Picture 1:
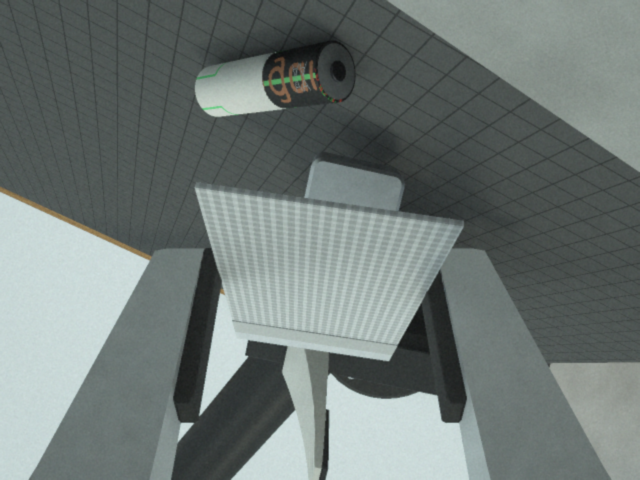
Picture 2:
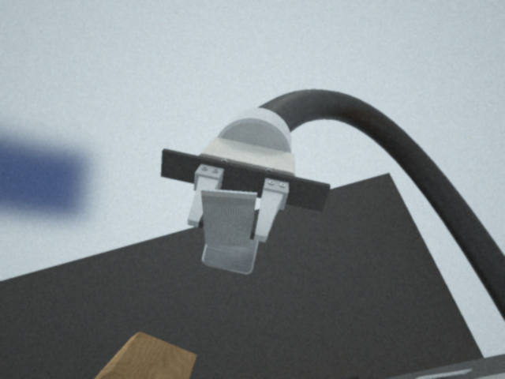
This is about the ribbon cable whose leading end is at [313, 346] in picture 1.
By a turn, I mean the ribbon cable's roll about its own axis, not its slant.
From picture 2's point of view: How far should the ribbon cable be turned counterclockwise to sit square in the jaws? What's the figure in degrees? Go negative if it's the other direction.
-8

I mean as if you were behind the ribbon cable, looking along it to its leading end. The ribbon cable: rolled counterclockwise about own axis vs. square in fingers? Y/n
No

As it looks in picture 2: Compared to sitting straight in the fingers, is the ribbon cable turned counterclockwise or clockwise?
Counterclockwise

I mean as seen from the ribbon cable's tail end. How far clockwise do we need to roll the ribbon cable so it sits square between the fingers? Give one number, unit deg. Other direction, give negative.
-8
